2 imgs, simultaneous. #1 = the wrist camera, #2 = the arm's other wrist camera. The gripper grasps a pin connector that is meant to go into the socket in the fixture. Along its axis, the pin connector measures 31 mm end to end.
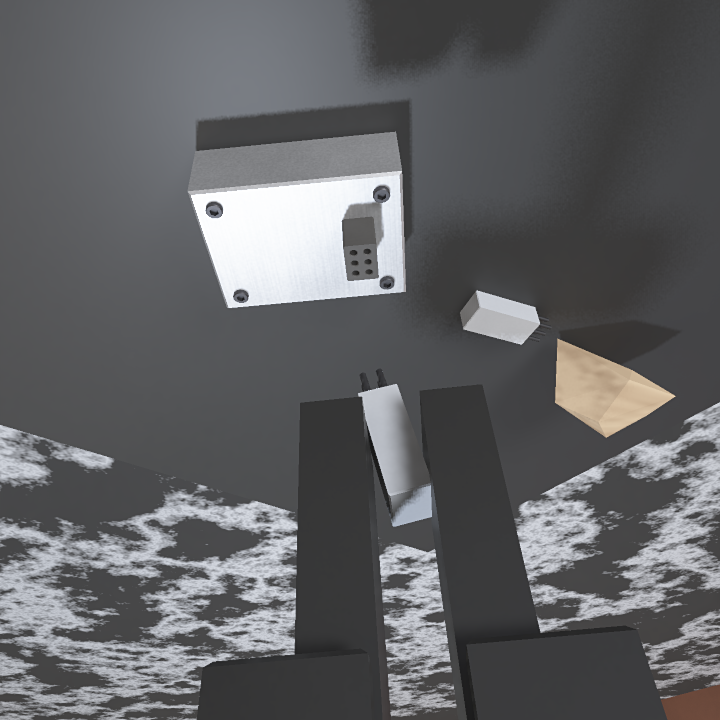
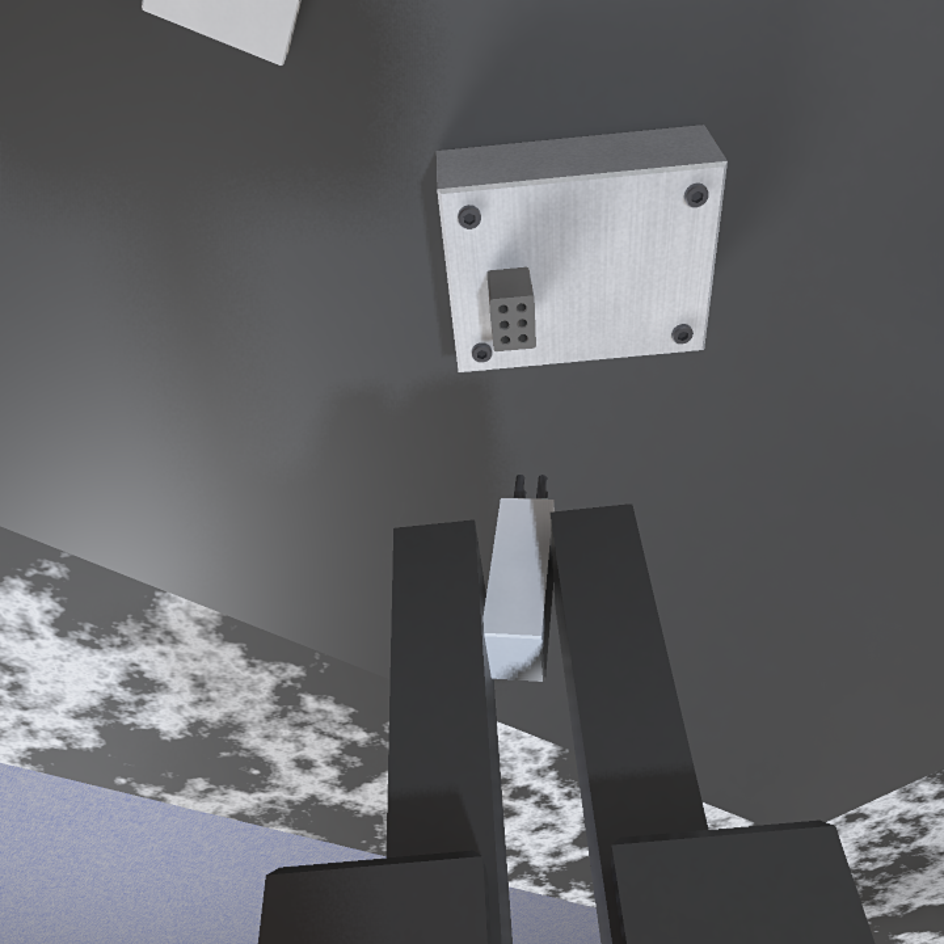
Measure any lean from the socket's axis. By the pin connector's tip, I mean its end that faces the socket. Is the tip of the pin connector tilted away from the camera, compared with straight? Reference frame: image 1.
Yes

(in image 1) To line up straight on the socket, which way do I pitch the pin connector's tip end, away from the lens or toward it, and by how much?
Toward the lens, 4°

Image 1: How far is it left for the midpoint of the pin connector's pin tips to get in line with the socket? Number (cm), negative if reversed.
0.03

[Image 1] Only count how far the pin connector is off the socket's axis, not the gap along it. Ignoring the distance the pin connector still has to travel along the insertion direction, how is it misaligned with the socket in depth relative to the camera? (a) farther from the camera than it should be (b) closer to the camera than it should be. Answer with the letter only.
b

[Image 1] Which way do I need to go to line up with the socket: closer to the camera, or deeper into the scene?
Deeper into the scene.

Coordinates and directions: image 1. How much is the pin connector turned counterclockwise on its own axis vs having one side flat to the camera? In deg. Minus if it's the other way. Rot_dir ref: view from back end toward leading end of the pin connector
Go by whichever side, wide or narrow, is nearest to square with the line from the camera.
-7
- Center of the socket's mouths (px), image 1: (361, 262)
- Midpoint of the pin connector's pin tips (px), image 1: (372, 383)
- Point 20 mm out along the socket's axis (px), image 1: (365, 319)
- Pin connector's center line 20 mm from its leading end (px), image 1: (397, 459)
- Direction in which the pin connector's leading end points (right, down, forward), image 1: [-0.23, -0.70, 0.68]
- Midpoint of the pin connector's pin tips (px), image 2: (532, 492)
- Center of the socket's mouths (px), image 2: (513, 324)
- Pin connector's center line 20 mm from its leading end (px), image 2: (521, 595)
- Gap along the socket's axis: 4.27 cm
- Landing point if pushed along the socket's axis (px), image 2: (512, 342)
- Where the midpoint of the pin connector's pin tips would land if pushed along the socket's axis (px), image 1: (361, 250)

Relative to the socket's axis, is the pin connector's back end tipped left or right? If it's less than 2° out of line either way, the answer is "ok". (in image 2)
Left

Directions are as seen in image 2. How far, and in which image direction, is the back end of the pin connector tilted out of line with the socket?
10° to the left
